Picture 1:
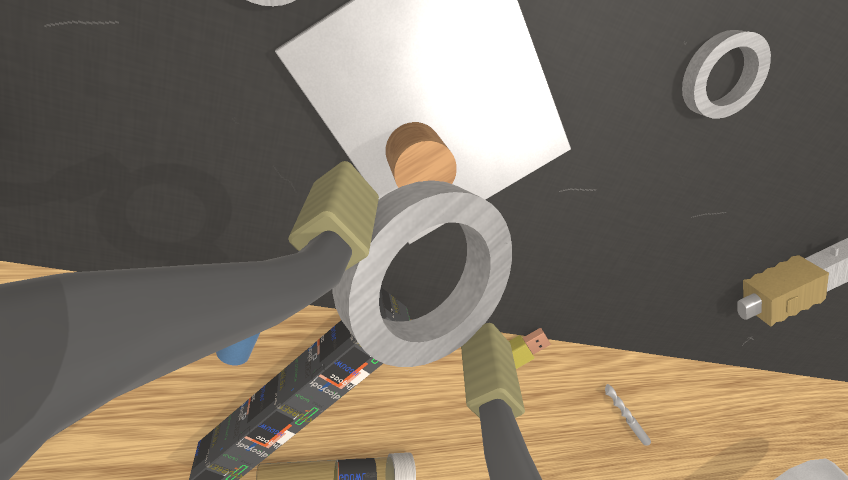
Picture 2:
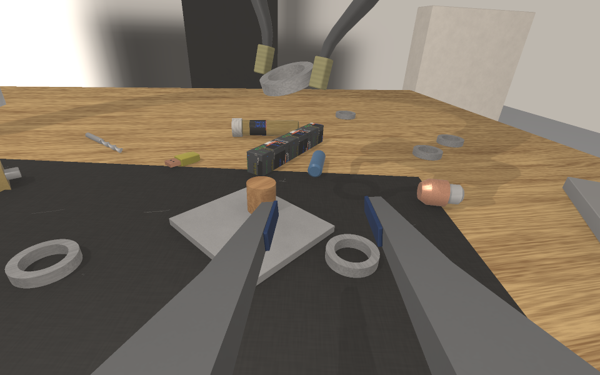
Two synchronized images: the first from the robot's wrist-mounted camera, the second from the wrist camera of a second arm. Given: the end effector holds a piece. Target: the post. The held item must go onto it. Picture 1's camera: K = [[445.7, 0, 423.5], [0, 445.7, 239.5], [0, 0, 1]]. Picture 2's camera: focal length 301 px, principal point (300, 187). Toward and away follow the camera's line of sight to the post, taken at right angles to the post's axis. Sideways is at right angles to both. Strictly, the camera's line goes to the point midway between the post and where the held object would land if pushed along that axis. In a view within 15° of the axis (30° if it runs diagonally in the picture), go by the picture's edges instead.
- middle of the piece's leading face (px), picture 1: (417, 267)
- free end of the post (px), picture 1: (425, 172)
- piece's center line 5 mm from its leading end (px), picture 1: (430, 278)
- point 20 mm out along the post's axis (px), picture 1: (438, 195)
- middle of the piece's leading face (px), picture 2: (289, 84)
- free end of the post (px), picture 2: (261, 182)
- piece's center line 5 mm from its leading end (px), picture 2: (287, 76)
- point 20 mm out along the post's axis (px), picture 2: (260, 158)
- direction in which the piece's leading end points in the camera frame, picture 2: [0.25, 0.76, 0.60]
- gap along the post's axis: 74.9 mm
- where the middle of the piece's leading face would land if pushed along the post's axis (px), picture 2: (287, 186)
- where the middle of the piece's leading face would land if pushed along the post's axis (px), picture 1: (374, 145)
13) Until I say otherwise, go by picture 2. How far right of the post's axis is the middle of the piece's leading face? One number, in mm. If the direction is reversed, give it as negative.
20.1
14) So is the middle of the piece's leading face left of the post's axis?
no
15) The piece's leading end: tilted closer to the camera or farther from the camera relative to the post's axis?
farther
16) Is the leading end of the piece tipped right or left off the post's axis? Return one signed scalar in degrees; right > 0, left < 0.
17.8
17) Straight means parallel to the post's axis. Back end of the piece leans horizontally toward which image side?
Left
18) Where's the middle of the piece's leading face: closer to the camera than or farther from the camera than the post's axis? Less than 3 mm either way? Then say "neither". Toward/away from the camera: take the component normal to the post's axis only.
closer
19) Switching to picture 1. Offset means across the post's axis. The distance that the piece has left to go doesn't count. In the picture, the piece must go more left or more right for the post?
More right
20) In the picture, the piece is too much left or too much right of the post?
Too much left
